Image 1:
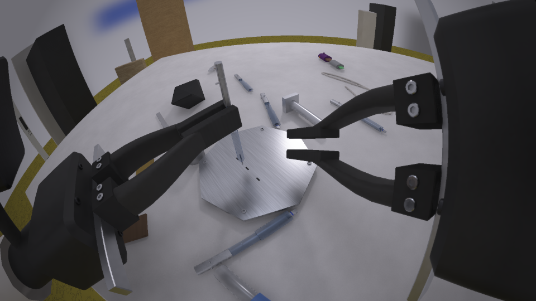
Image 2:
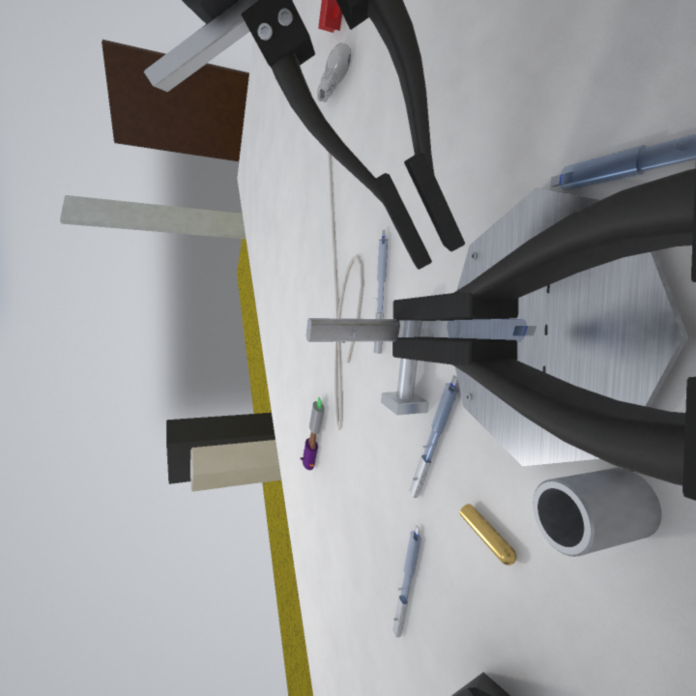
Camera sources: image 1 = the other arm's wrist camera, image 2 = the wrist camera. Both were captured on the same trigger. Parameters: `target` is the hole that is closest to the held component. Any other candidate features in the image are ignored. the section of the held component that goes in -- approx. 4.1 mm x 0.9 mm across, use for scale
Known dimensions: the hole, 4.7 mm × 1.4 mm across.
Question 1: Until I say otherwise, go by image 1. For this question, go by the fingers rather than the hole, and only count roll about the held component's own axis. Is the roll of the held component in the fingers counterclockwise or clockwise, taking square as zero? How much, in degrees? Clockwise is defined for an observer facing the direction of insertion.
Unclear from this view: probably between 35° clockwise and 7° clockwise. A closer look or another angle would help.
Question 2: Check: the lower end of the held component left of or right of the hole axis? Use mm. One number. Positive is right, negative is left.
-3.1
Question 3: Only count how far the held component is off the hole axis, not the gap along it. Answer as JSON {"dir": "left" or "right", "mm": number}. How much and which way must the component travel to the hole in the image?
{"dir": "right", "mm": 3.1}
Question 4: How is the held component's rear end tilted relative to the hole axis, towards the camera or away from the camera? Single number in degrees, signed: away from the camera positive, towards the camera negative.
0
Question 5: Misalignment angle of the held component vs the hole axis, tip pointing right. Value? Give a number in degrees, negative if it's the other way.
0
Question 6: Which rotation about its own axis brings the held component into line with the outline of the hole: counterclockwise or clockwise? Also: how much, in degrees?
Unclear from this view: probably between 3° clockwise and 26° counterclockwise. I'd look again from closer, or from another side.
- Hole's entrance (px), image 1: (247, 168)
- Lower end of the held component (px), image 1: (242, 163)
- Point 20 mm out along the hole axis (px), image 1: (243, 153)
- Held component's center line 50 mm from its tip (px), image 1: (230, 117)
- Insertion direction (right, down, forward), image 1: [0.09, 0.70, 0.70]
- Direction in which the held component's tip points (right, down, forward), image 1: [0.09, 0.71, 0.70]
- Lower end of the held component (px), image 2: (534, 330)
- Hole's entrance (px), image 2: (546, 329)
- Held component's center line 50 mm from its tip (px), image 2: (424, 330)
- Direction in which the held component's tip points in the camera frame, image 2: [0.93, -0.01, 0.37]
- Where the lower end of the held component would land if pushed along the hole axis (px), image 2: (552, 330)
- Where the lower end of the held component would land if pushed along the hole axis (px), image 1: (244, 170)
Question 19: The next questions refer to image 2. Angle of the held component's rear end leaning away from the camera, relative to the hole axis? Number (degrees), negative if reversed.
0
